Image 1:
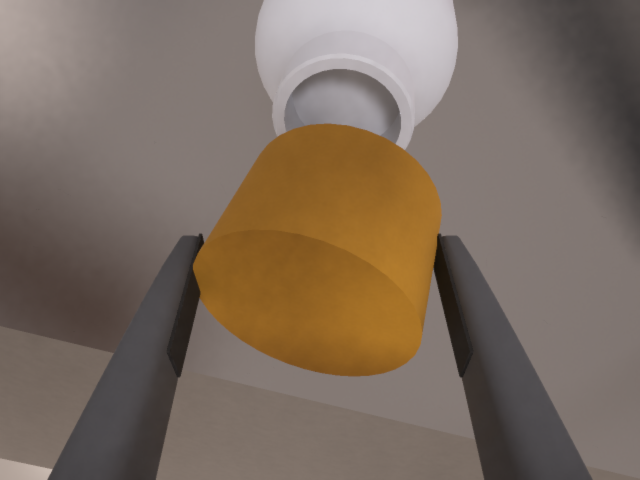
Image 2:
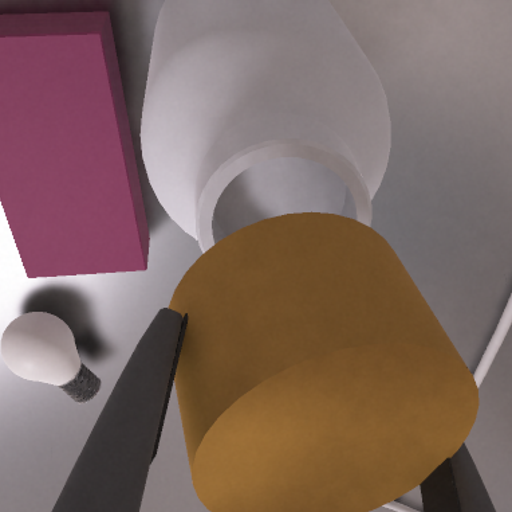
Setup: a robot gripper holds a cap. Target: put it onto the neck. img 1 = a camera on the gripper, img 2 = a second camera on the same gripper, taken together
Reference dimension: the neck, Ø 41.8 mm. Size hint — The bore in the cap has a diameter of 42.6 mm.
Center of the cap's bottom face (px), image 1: [342, 207]
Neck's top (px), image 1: [341, 124]
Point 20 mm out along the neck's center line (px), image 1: [334, 167]
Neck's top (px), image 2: [285, 226]
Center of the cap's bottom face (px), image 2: [288, 317]
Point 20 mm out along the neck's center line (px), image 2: [296, 276]
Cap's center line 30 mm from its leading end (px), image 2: [337, 442]
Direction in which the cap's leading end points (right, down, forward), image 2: [-0.26, -0.70, 0.67]
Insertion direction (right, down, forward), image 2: [-0.12, -0.67, 0.73]
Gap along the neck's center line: 35.2 mm
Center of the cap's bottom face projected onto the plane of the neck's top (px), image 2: [270, 221]
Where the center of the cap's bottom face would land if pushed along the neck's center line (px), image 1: [354, 124]

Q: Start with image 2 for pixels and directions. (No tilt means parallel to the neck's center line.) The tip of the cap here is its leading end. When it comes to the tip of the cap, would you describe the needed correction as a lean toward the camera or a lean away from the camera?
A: Away

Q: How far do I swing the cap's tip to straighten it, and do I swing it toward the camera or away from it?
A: 5.1°, away from the camera

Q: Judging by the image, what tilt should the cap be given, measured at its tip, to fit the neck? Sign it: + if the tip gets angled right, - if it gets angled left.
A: 7.4°

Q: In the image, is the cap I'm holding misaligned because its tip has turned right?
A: No

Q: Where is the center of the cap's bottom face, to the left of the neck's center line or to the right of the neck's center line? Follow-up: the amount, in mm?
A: Left, 3.1 mm

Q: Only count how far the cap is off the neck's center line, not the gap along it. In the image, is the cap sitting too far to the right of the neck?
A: No

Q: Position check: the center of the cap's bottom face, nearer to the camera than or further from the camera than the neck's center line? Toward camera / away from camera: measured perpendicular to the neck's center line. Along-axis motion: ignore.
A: Nearer

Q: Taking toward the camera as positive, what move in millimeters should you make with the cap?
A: -2.1 mm

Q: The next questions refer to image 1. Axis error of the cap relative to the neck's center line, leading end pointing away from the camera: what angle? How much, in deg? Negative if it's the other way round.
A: -1.3
